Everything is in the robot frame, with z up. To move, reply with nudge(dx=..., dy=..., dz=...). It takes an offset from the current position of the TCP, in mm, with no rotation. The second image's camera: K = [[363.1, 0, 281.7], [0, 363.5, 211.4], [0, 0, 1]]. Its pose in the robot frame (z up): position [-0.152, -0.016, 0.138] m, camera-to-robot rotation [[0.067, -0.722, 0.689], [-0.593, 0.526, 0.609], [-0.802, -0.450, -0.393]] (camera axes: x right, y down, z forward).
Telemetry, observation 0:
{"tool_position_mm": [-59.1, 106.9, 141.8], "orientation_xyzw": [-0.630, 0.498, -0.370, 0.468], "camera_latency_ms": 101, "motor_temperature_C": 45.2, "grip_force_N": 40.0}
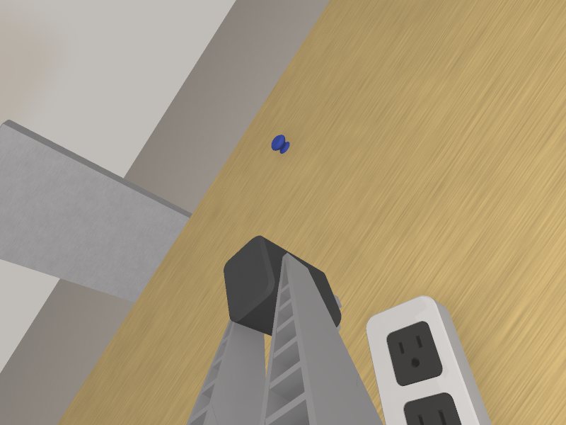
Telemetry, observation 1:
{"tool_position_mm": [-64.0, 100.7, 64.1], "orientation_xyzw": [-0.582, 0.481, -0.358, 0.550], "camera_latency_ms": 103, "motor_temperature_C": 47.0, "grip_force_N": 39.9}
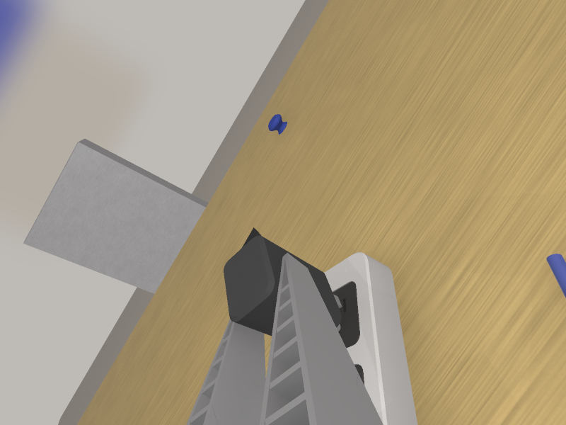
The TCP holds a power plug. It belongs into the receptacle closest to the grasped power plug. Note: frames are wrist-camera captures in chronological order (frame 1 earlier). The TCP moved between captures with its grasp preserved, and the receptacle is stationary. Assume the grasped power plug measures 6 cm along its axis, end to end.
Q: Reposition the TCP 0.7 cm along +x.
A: nudge(dx=7.0, dy=0.0, dz=0.0)
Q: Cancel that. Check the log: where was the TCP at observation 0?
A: [-59.1, 106.9, 141.8]
